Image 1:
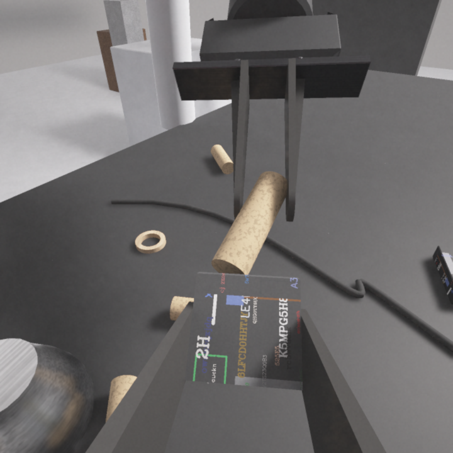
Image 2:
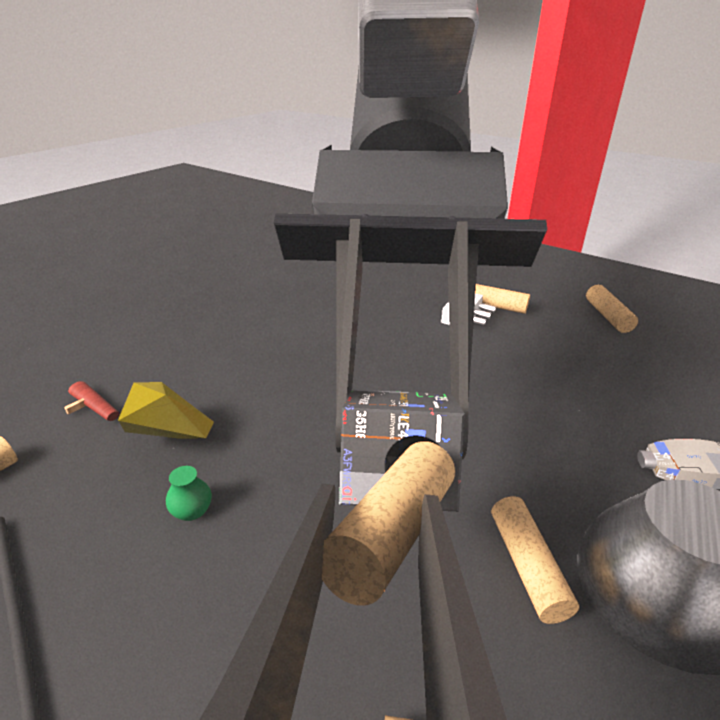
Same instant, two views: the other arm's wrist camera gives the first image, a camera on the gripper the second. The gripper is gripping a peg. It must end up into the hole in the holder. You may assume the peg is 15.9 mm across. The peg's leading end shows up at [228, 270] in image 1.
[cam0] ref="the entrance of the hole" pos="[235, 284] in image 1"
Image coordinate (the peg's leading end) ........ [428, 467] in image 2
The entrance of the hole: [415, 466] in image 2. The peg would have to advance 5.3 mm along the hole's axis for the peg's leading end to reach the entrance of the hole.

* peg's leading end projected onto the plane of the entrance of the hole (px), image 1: [227, 283]
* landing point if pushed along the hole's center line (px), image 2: [427, 462]

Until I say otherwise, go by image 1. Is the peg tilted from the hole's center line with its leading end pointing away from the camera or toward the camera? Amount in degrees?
toward, 8.5°
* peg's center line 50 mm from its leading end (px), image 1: [272, 186]

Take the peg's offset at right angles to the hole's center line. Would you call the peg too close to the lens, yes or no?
Yes
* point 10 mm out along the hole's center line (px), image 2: [417, 476]
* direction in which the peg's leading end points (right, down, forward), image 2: [0.44, -0.23, 0.87]

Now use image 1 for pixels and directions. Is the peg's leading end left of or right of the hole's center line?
left

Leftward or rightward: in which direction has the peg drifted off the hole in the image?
Leftward
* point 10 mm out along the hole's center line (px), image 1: [237, 261]
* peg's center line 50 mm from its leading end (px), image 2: [353, 565]

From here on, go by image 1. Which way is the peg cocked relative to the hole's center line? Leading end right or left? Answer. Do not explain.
left

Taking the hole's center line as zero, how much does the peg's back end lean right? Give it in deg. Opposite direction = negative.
21.7
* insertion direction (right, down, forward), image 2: [0.08, -0.09, 0.99]

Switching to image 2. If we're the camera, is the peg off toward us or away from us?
toward us

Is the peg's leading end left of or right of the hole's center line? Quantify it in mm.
right, 3.6 mm

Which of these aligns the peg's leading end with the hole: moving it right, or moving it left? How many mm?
left, 3.6 mm
